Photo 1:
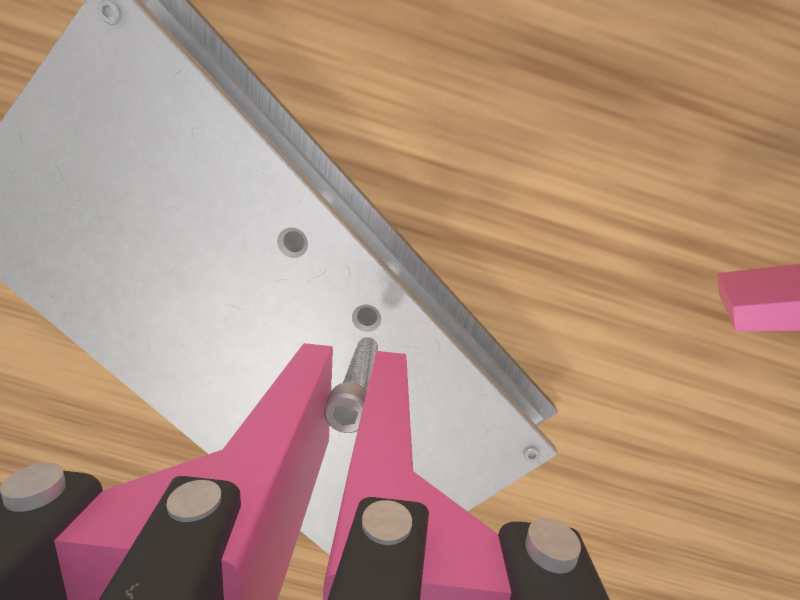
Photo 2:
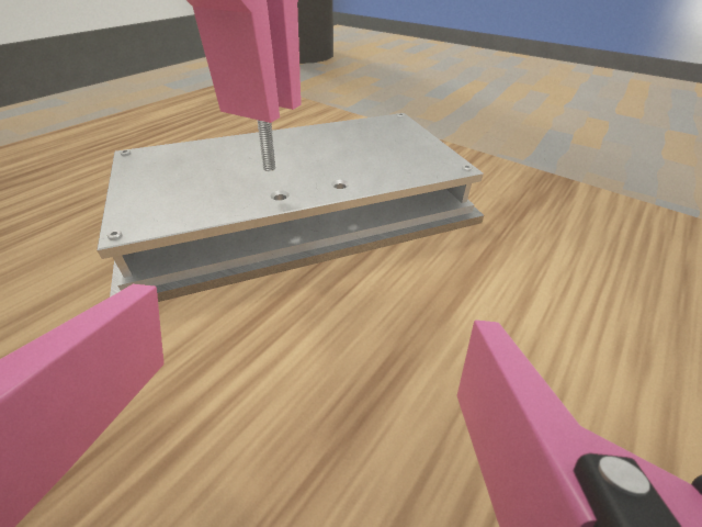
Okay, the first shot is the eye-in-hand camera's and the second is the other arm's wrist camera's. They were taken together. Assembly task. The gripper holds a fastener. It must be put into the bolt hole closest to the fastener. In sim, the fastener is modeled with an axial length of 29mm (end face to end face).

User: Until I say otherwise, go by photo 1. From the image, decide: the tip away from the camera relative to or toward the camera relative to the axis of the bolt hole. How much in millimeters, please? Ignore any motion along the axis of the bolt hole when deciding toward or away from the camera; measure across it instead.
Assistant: Away, 1.3 mm
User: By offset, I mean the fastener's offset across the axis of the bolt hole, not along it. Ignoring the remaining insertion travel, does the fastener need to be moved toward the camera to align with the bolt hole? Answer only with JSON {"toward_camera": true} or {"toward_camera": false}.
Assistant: {"toward_camera": true}
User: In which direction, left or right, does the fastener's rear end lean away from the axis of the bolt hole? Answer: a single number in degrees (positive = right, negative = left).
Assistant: -1
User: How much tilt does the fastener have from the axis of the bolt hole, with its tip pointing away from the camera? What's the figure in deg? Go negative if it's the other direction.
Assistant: +2
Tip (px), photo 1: (367, 346)
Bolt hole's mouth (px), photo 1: (366, 318)
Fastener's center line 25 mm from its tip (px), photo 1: (349, 402)
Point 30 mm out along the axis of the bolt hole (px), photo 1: (347, 376)
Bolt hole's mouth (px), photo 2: (279, 195)
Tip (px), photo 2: (269, 168)
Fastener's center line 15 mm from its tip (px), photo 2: (265, 130)
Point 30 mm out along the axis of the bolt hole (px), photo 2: (270, 122)
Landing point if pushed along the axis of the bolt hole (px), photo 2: (273, 196)
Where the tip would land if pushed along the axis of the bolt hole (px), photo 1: (373, 325)
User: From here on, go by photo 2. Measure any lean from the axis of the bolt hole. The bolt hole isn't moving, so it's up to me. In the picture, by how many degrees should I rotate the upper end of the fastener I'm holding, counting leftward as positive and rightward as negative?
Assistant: 2°
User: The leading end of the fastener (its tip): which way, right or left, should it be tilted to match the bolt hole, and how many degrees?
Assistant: Right, 2°
